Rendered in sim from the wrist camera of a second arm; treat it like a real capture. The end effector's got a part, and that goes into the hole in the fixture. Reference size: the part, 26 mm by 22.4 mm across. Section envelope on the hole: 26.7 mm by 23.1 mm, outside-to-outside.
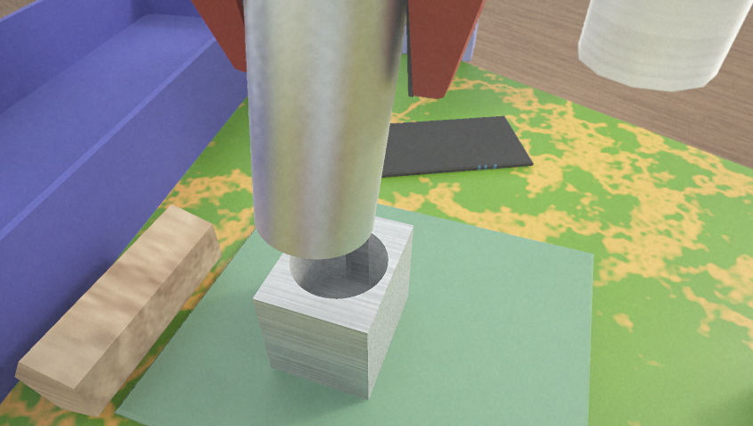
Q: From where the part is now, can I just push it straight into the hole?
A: Not yet. Tilt the part's back end 7 deg left, pivoting on its tip. Roll it 19 deg clockwise, as seen from its back end. Move the part 4.1 mm right and 9.1 mm away from the camera. Then slide it straight in.
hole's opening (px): [339, 259]
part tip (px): [315, 216]
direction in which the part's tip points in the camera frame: [-0.12, 0.76, 0.64]
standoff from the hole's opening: 22.5 mm
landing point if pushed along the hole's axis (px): [323, 291]
